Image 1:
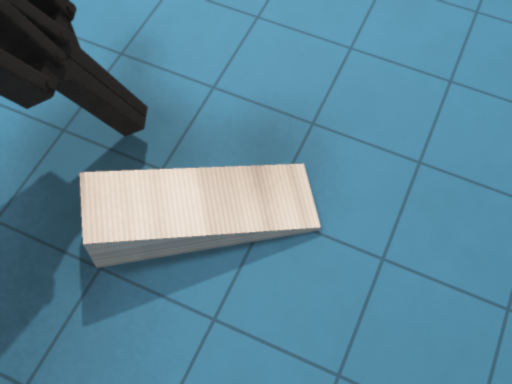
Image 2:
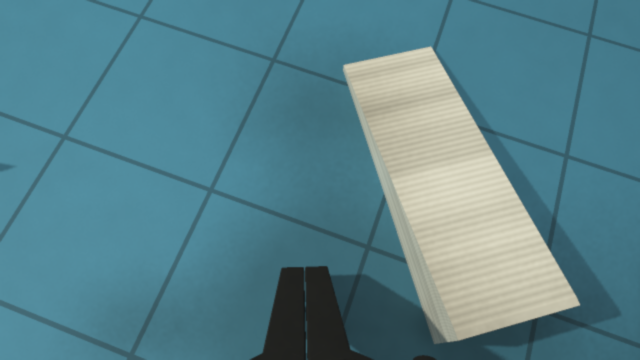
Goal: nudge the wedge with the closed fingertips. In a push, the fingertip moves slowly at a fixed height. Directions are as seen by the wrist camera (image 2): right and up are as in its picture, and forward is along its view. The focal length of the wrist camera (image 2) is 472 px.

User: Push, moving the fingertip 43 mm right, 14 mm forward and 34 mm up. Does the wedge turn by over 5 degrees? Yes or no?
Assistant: Yes
